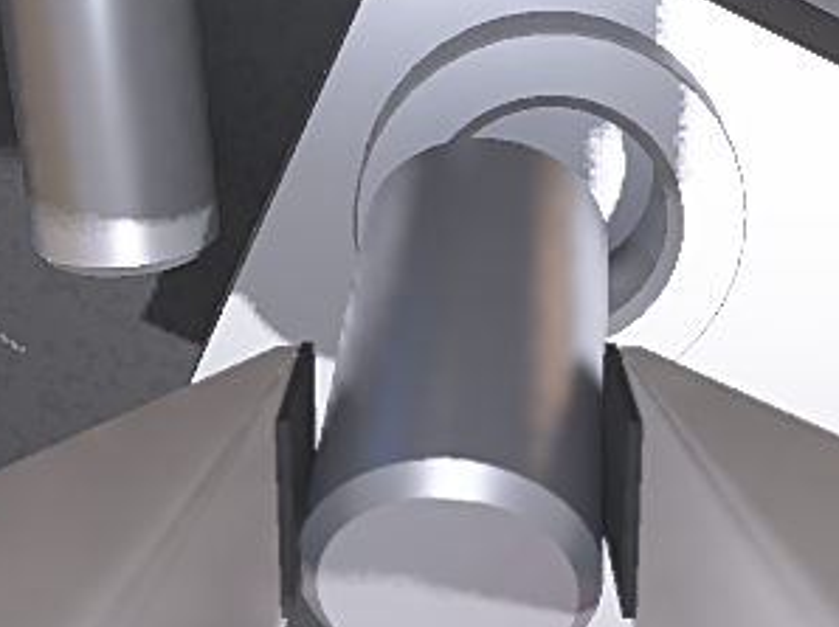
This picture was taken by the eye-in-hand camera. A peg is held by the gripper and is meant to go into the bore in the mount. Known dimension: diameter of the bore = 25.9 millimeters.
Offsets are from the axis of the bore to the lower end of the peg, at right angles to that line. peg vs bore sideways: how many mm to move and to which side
6.7 mm, right
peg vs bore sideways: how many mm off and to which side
6.7 mm, left
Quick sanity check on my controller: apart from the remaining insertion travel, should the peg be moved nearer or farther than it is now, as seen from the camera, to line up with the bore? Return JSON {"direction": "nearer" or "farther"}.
{"direction": "farther"}
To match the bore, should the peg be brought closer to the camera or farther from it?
Farther
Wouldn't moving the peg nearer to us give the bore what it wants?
No
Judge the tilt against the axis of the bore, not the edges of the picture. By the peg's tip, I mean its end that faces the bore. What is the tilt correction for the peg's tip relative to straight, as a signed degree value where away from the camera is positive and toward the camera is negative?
+15.1°
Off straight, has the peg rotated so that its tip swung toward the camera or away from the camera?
Toward the camera
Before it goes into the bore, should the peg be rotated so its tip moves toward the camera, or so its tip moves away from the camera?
It should be rotated so its tip moves away from the camera.
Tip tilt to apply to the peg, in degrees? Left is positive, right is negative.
+3.9°
